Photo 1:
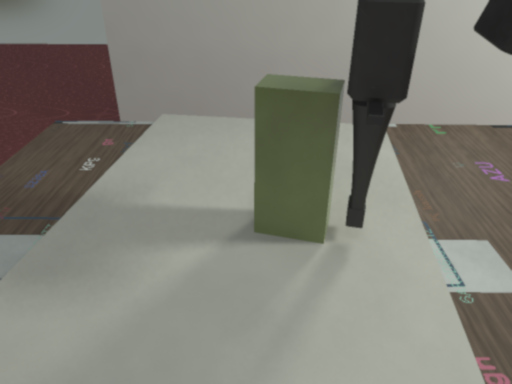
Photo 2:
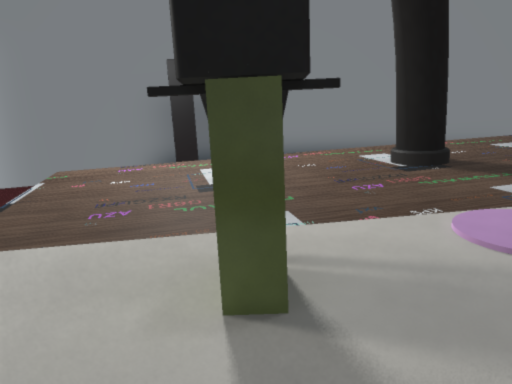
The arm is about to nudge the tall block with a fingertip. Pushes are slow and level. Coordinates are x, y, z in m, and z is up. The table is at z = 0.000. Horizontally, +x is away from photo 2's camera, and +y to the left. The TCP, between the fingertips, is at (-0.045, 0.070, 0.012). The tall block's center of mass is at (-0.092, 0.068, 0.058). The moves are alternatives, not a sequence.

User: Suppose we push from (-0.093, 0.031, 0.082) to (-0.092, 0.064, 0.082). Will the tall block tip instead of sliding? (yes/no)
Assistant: yes

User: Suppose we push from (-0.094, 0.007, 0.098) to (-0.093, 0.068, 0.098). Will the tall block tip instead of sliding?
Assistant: Yes
